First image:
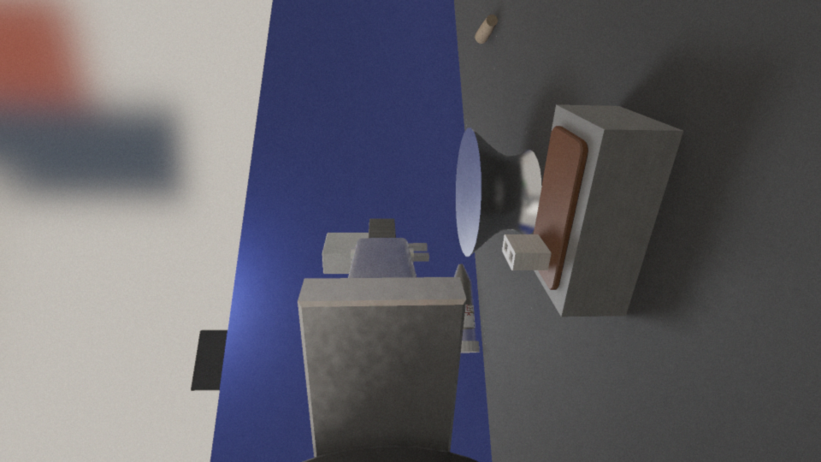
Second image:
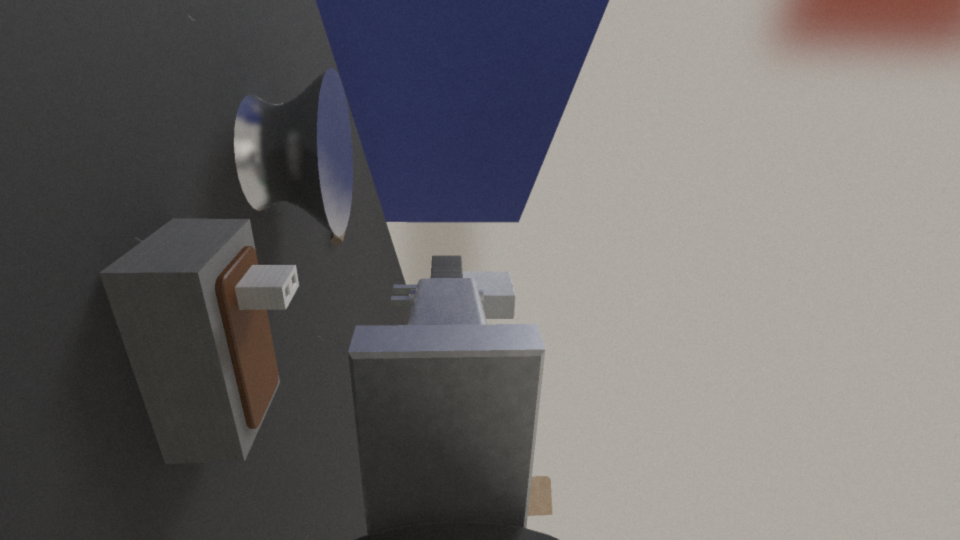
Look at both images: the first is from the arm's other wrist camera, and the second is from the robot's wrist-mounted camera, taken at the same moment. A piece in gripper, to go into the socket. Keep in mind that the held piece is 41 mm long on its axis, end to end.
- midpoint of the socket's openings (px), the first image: [508, 251]
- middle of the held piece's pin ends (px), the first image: [427, 251]
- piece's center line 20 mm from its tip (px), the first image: [378, 252]
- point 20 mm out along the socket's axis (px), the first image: [461, 252]
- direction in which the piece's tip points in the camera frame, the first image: [1.00, 0.00, 0.07]
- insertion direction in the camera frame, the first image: [1.00, 0.00, 0.07]
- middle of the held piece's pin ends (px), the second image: [392, 295]
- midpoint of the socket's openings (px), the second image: [290, 286]
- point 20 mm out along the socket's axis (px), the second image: [350, 285]
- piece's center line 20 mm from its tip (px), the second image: [451, 294]
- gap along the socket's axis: 34.4 mm
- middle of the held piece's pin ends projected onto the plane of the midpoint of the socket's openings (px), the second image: [289, 296]
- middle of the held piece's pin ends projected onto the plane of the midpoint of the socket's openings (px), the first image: [510, 251]
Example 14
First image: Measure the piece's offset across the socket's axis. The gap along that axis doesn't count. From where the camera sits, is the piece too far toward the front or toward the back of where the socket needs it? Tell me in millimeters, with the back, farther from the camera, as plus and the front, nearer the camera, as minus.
-3.7 mm
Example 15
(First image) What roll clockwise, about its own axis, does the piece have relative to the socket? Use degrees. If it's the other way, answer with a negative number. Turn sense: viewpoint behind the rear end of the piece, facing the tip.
0.0
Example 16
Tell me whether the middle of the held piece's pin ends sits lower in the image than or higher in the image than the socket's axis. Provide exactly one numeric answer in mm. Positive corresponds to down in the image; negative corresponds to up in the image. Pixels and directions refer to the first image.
-0.1
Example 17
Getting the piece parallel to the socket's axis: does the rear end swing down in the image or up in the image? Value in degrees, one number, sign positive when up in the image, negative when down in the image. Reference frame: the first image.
0.1
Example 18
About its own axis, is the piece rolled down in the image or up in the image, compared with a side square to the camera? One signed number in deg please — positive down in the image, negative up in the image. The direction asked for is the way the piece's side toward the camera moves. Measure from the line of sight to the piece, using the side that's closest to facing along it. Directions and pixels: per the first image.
30.1
